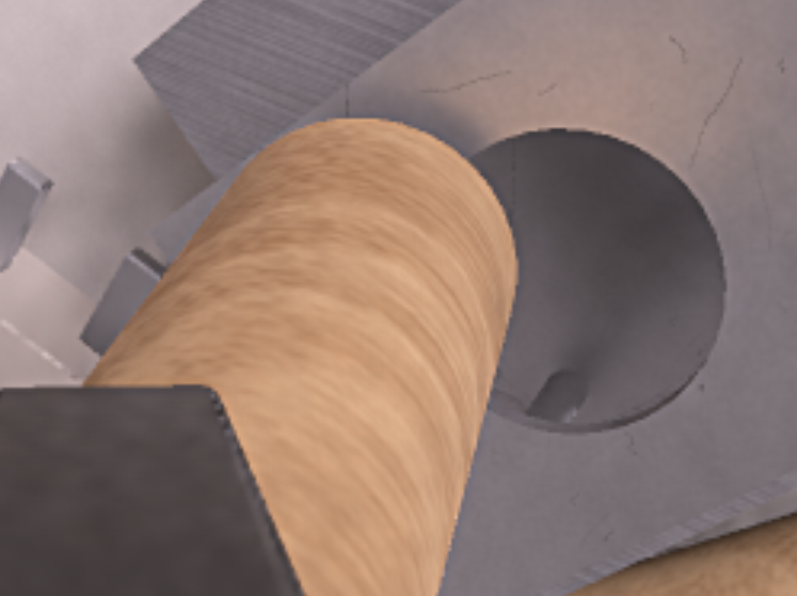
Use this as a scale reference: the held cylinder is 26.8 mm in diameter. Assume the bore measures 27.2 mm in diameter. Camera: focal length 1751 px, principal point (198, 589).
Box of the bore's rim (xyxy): [410, 129, 724, 433]
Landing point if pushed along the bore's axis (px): (375, 253)
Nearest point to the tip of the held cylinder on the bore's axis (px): (553, 299)
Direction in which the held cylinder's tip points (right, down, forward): [0.24, -0.50, 0.83]
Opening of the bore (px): (562, 287)
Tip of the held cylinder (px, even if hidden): (364, 264)

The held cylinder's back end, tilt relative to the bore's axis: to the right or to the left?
Right

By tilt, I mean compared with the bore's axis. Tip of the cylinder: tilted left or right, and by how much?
Left by 10°
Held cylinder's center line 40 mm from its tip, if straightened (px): (173, 446)

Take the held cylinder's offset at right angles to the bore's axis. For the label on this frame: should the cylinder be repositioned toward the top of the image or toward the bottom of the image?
Bottom

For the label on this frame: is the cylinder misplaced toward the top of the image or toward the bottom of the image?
Top
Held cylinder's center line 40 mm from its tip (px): (267, 464)

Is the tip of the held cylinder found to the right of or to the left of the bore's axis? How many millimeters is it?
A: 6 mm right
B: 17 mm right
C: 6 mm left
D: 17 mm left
D

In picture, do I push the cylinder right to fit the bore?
Yes
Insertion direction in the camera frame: [0.40, -0.46, 0.79]
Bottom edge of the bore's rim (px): (546, 431)
